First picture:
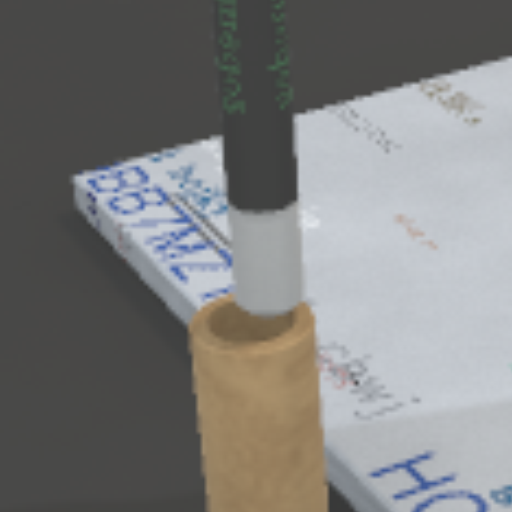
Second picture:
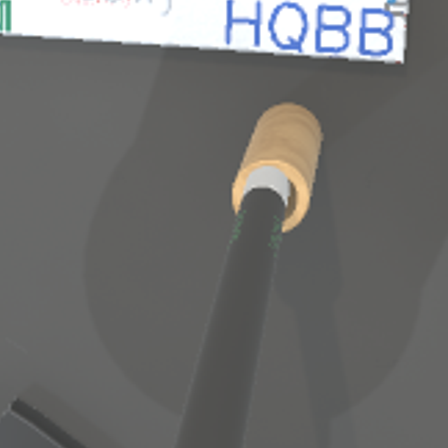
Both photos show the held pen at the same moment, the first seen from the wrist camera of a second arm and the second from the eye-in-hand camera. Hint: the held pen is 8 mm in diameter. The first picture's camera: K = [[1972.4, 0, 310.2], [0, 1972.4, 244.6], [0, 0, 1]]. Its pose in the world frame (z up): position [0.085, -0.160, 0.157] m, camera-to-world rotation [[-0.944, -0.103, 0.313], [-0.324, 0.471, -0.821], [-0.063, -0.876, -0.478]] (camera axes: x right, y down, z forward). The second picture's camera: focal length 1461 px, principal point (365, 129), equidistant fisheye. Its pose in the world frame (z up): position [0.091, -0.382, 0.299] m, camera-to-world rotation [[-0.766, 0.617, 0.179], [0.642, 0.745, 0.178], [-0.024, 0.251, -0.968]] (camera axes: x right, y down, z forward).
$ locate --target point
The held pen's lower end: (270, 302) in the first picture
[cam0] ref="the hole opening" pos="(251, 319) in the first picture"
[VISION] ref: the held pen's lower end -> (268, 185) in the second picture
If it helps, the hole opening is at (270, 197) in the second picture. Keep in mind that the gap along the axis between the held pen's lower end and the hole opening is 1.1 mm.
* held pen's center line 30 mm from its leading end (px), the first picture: (252, 60)
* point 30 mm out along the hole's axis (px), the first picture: (229, 75)
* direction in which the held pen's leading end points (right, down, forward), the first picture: [0.05, 0.87, 0.49]
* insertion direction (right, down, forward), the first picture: [0.06, 0.88, 0.48]
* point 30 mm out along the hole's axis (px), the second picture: (254, 252)
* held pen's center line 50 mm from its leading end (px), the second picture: (246, 281)
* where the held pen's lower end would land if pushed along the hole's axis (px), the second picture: (268, 183)
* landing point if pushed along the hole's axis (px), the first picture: (270, 311)
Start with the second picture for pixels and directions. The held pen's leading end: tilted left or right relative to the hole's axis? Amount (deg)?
left, 1°
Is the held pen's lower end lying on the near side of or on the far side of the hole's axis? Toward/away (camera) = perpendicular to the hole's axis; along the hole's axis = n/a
near side
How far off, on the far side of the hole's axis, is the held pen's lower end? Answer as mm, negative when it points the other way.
-3
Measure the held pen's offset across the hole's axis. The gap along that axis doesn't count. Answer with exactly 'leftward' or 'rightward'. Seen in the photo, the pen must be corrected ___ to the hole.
rightward
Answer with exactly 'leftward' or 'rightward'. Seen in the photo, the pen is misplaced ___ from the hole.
leftward
